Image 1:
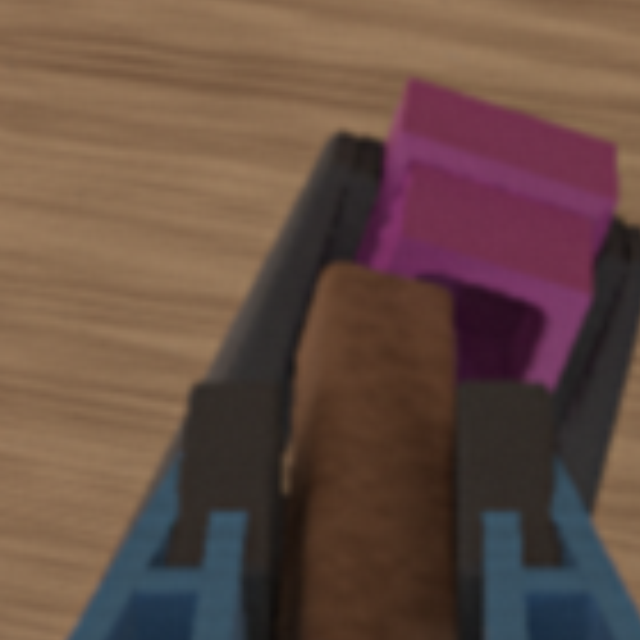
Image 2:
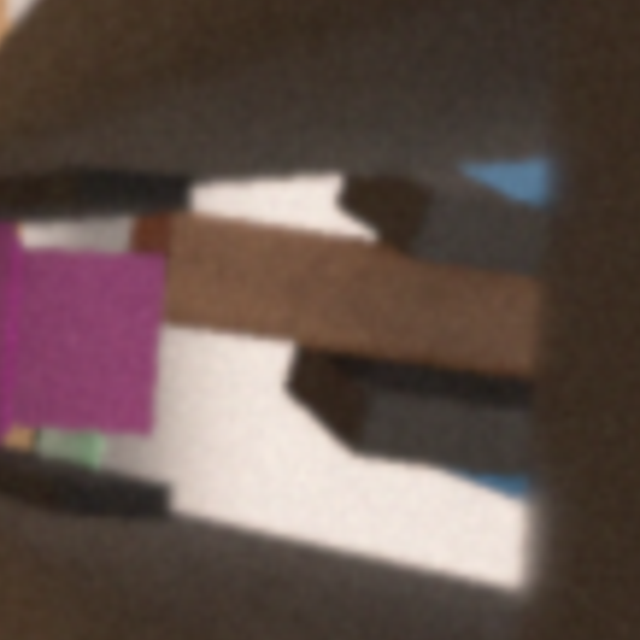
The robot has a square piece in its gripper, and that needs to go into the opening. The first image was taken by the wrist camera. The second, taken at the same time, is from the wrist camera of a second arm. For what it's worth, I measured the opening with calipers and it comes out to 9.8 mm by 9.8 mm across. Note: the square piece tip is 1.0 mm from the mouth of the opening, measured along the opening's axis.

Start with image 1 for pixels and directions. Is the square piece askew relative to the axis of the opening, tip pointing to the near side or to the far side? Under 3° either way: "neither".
neither

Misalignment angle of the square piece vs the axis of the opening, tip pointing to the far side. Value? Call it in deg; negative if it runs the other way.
-1

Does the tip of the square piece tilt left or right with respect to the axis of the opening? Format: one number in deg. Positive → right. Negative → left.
-4

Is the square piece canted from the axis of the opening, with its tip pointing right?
no

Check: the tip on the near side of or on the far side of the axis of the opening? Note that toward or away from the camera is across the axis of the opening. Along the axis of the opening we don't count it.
near side

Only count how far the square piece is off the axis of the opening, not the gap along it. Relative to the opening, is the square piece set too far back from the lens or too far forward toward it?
Too far forward toward the lens, 1 mm.

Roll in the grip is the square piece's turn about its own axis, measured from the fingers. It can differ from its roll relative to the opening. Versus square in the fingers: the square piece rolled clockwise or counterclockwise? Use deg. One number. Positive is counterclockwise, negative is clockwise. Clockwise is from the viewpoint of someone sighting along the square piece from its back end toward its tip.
-16
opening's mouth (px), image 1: [464, 346]
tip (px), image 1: [374, 330]
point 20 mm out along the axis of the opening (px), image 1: [449, 504]
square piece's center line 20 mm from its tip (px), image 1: [369, 492]
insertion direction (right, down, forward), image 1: [0.06, -0.56, 0.83]
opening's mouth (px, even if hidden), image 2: [126, 344]
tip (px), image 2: [145, 264]
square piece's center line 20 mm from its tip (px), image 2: [376, 299]
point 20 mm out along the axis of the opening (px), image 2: [359, 361]
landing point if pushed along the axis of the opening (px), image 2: [133, 264]
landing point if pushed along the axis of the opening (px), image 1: [375, 323]
